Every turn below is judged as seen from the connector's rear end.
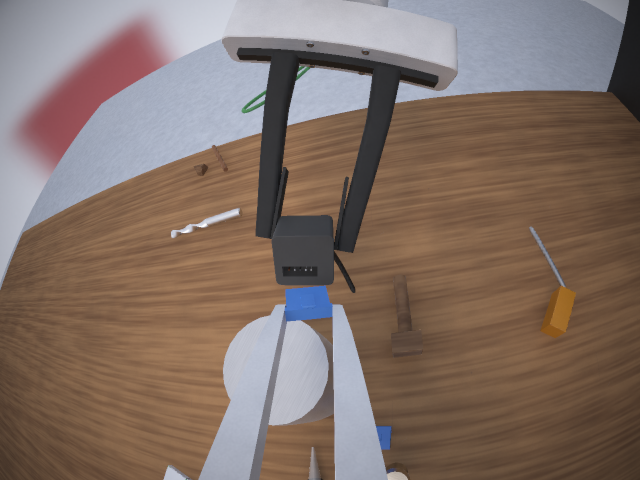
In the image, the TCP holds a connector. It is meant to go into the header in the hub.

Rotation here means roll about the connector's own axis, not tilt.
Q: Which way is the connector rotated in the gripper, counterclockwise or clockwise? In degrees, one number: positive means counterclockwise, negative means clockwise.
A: 0.0
